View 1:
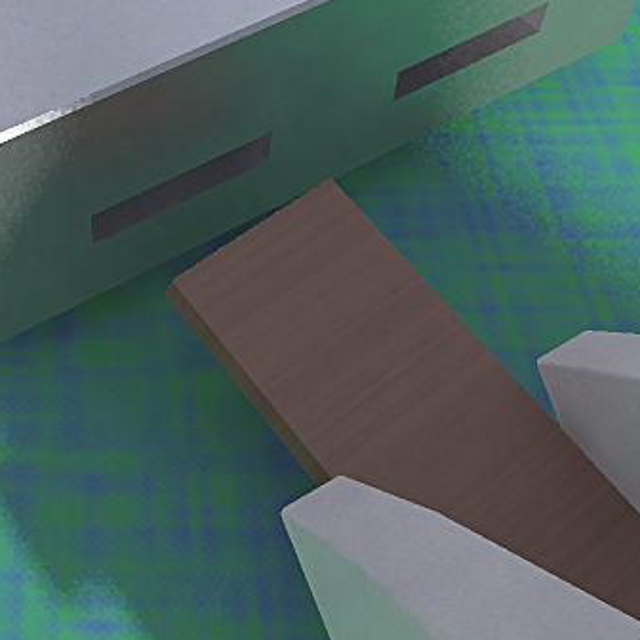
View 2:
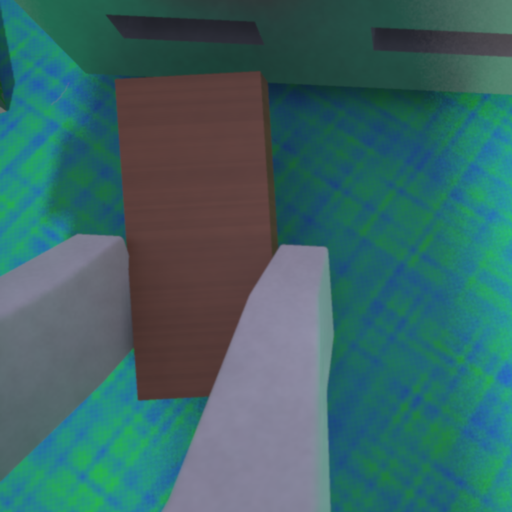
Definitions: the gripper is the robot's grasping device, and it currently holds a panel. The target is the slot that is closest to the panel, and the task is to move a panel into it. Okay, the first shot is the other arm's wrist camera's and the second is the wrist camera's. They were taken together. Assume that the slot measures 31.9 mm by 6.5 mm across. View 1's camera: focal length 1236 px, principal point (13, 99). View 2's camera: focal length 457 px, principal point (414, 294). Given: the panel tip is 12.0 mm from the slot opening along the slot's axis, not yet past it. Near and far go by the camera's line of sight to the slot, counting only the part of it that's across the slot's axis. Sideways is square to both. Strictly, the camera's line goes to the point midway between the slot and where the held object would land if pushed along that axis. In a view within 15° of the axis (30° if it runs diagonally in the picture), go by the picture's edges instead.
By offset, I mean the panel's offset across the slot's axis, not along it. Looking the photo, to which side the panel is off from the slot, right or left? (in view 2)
Right

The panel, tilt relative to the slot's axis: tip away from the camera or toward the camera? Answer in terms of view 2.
toward

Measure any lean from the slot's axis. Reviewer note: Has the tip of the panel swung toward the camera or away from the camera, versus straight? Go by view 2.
The tip has swung 9° toward the camera.

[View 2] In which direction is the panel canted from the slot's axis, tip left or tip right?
left

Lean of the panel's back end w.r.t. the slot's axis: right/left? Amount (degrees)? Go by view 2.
13° right
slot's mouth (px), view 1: (183, 187)
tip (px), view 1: (248, 234)
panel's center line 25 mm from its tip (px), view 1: (369, 374)
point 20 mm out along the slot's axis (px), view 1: (265, 279)
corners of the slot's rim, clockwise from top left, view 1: (91, 215), (272, 131), (268, 160), (92, 245)
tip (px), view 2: (193, 79)
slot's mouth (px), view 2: (187, 30)
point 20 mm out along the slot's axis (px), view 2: (171, 110)
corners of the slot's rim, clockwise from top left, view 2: (105, 14), (254, 21), (264, 45), (123, 38)
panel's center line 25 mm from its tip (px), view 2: (201, 197)
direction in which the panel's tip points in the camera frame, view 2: [-0.06, -1.00, -0.02]
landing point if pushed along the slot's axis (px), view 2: (202, 32)
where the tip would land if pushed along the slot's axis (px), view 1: (200, 181)
